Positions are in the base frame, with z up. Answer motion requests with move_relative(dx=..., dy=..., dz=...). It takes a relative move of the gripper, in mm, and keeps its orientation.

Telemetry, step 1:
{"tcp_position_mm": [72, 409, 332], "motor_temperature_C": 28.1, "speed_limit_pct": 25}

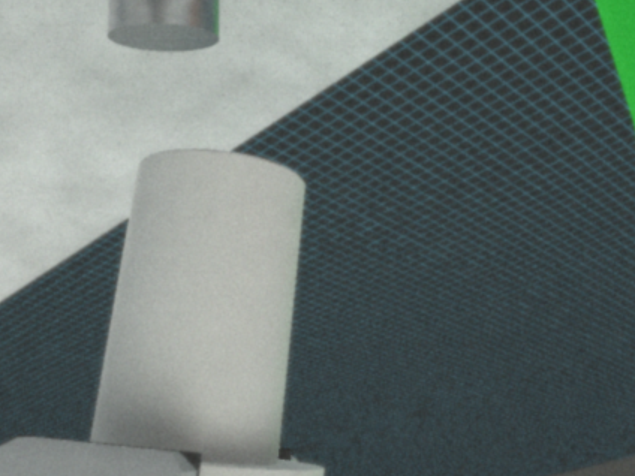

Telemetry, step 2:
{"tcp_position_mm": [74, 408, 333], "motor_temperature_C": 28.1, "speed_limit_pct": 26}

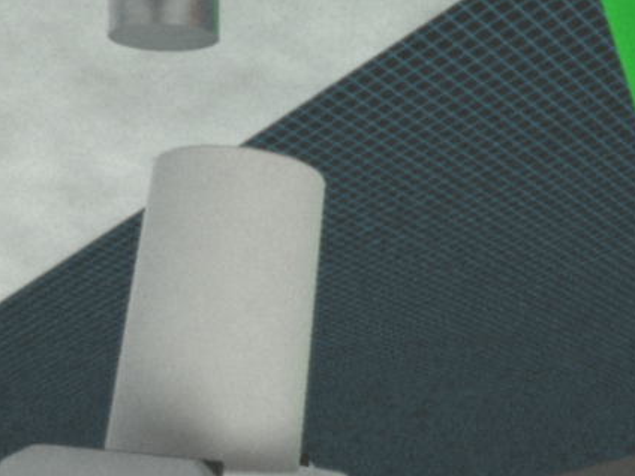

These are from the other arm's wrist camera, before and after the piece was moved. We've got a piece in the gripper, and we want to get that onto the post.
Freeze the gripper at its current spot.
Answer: move_relative(dx=0, dy=0, dz=0)
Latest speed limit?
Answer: 26%
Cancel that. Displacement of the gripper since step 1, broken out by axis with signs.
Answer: [2, -1, 1]
